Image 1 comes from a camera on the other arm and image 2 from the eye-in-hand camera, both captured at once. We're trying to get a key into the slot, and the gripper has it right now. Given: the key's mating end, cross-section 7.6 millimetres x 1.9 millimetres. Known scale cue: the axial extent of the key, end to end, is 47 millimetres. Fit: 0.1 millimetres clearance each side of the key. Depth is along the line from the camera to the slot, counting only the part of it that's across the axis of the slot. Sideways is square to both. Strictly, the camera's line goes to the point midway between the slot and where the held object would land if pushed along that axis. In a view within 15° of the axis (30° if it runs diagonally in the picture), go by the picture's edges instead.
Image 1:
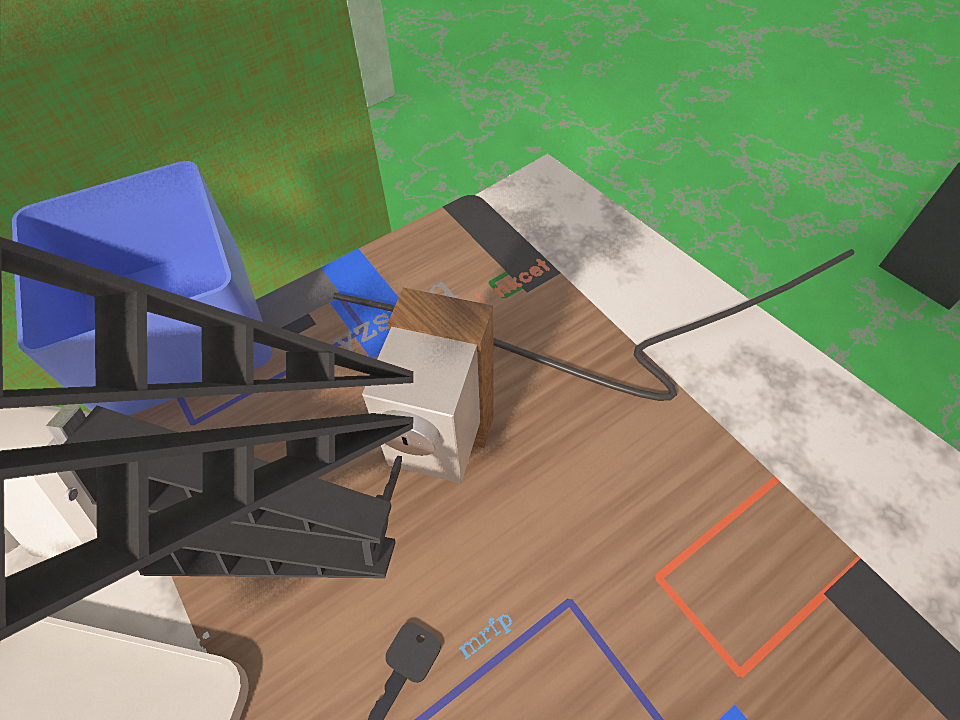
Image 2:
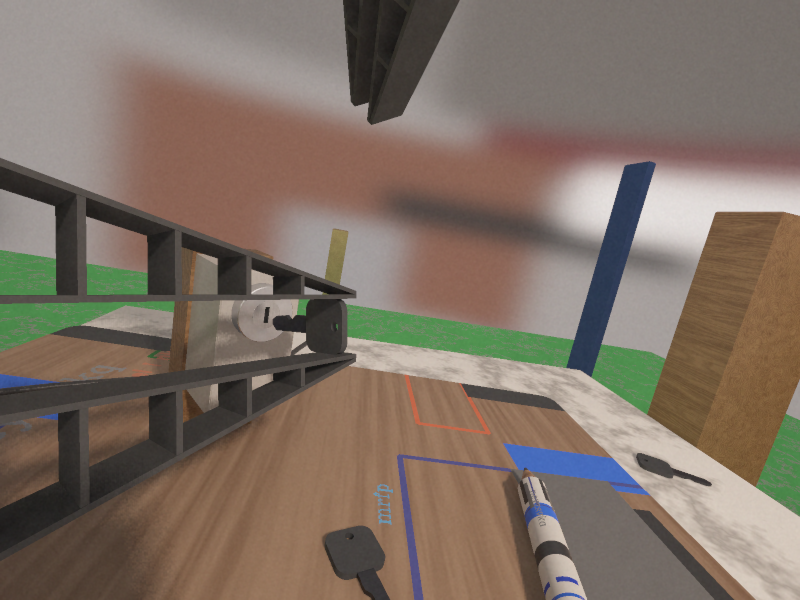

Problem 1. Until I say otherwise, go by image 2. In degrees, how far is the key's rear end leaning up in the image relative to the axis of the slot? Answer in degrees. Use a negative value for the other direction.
16
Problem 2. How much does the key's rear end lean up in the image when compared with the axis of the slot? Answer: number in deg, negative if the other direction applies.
16
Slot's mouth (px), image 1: (404, 440)
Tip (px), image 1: (399, 457)
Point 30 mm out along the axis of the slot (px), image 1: (380, 505)
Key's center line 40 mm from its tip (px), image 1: (373, 538)
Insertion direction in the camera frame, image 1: [0.26, -0.81, 0.53]
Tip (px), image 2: (274, 321)
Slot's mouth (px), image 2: (266, 314)
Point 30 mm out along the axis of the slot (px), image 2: (298, 335)
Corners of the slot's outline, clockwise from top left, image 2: (265, 306), (269, 306), (267, 322), (263, 322)
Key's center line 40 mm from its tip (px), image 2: (332, 326)
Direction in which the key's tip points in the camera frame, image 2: [-0.78, -0.01, 0.63]
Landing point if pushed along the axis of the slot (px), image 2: (266, 316)
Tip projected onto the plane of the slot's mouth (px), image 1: (405, 441)
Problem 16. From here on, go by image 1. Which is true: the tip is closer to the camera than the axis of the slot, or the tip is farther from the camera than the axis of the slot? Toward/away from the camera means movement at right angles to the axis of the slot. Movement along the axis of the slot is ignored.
Farther
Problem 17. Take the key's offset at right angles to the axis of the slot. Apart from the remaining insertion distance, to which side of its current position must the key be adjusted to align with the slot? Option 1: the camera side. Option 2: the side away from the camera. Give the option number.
1
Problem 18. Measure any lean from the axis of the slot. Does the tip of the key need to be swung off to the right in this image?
Yes.
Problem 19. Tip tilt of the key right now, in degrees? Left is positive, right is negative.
+2°
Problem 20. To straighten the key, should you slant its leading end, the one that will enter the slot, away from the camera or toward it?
toward
